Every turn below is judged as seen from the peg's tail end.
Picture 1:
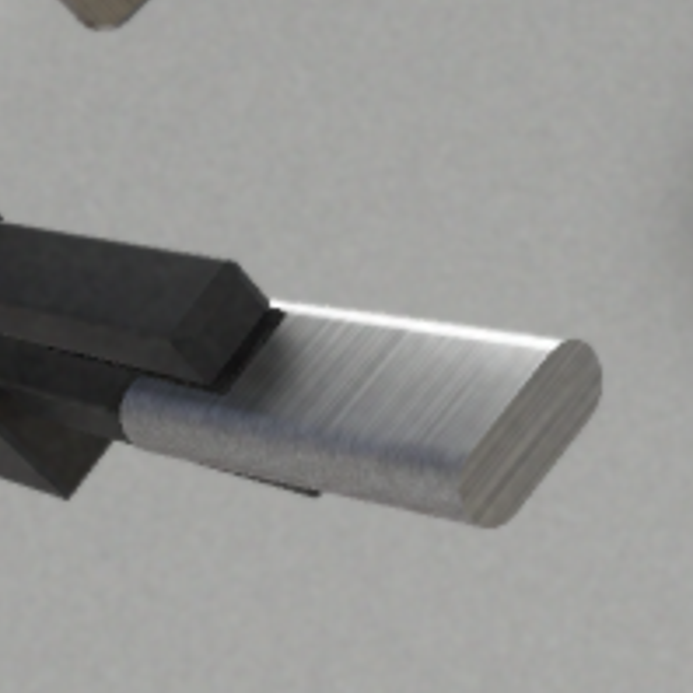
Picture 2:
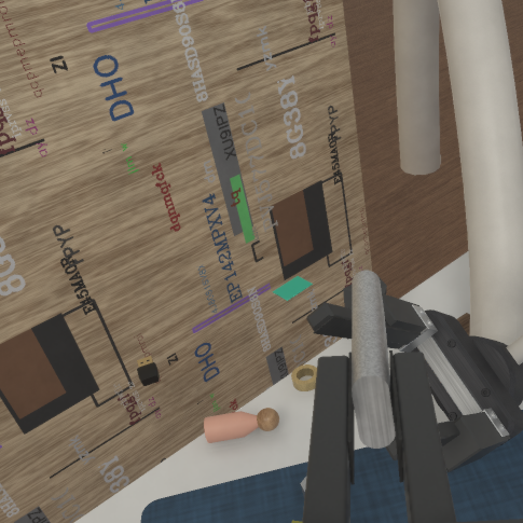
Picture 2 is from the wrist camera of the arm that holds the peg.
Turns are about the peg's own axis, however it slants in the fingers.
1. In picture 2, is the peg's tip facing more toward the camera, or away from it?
Away

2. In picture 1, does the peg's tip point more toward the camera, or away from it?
Toward

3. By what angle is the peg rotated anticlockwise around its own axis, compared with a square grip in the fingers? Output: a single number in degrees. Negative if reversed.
5
